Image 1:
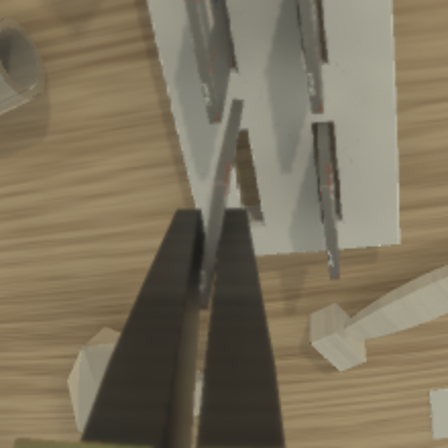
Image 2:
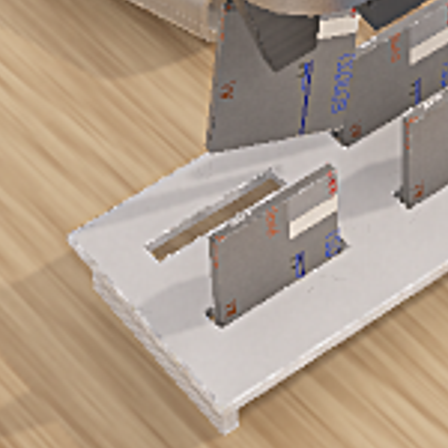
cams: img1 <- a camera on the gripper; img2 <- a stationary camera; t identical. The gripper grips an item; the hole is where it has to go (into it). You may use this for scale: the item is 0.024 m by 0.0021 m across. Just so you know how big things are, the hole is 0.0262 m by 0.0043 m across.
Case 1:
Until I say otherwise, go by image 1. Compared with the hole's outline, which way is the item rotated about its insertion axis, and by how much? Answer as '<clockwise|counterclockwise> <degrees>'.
clockwise 17

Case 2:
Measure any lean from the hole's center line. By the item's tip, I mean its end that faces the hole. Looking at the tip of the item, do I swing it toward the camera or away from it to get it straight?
Toward

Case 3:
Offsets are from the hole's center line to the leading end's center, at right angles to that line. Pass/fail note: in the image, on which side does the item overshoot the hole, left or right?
Left

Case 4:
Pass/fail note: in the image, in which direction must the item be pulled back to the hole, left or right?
Right

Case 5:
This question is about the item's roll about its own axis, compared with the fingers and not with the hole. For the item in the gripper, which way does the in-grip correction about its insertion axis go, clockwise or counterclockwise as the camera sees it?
counterclockwise

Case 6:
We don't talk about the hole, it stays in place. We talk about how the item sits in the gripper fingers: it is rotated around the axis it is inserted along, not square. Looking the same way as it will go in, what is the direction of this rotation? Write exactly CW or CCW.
CW

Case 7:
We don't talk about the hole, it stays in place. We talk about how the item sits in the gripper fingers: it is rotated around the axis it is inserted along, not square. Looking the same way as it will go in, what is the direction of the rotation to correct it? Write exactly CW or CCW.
CCW

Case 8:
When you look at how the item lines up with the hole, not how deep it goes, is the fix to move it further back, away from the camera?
Yes
